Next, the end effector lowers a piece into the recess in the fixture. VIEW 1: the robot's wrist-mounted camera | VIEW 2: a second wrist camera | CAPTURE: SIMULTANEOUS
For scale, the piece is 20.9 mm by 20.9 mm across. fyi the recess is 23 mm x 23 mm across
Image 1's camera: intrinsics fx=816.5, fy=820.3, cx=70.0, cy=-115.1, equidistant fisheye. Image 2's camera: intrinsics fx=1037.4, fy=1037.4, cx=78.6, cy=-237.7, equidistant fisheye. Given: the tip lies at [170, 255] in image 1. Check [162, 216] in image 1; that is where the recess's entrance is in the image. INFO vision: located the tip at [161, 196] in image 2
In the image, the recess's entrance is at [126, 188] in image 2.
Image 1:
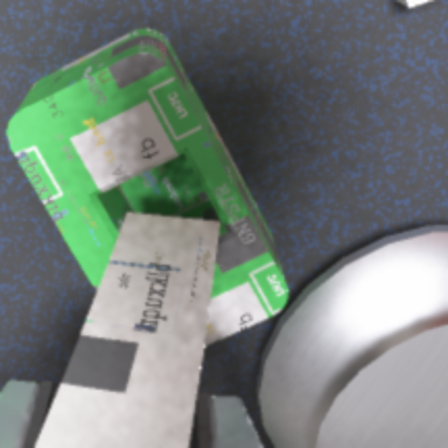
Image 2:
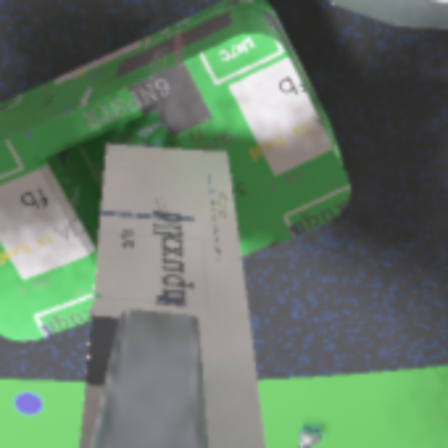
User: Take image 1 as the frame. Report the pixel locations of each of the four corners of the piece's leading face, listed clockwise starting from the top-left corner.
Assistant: [131, 214], [216, 223], [207, 294], [125, 285]

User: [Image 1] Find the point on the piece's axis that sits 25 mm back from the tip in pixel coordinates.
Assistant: [156, 313]

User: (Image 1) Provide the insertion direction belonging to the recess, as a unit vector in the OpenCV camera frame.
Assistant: [0.11, -0.01, 0.99]

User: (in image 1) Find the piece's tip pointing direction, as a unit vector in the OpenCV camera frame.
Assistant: [0.22, -0.06, 0.97]

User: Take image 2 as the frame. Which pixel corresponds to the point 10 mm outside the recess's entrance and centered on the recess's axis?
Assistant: [122, 210]

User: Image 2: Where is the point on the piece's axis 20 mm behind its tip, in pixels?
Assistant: [162, 258]

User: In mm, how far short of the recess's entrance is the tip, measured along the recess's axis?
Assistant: 7.3 mm

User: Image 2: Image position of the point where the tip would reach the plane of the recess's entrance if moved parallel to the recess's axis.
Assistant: [162, 180]

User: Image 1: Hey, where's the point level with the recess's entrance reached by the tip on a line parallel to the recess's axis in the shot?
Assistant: [169, 242]

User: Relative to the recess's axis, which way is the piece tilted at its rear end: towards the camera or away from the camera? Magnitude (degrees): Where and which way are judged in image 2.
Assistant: 6° away

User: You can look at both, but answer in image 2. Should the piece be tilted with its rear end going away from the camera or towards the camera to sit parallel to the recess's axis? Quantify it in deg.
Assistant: 6° towards

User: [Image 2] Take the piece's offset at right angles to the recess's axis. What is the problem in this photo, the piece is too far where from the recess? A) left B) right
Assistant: B

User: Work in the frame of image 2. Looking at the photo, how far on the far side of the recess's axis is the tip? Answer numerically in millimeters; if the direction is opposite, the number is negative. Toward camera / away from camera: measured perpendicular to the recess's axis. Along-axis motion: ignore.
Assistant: -2.5

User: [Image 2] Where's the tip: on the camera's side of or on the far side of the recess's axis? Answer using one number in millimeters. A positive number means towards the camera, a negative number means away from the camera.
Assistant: 2.5

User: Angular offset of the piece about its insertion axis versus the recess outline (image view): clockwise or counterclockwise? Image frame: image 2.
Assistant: clockwise

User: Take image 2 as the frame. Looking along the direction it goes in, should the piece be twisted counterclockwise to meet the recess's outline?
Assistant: Yes.
